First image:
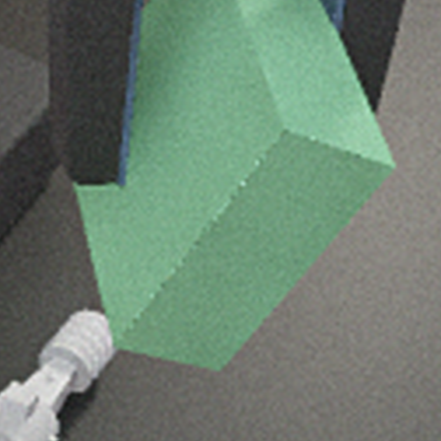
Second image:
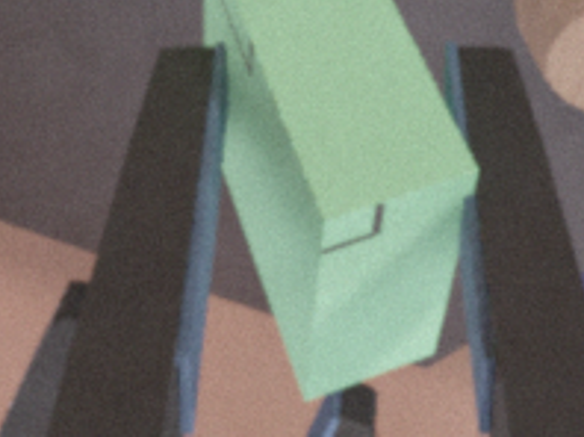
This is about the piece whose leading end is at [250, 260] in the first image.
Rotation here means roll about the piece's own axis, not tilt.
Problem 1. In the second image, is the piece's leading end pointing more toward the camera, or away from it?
away
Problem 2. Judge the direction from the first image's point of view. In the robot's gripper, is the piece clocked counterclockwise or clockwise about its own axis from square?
clockwise
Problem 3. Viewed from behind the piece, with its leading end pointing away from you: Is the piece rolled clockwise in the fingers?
no
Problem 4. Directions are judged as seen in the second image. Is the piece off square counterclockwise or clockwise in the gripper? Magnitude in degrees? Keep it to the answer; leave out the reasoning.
counterclockwise, 21°
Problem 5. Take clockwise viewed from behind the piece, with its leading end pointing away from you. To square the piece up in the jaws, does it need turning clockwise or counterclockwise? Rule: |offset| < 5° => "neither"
clockwise
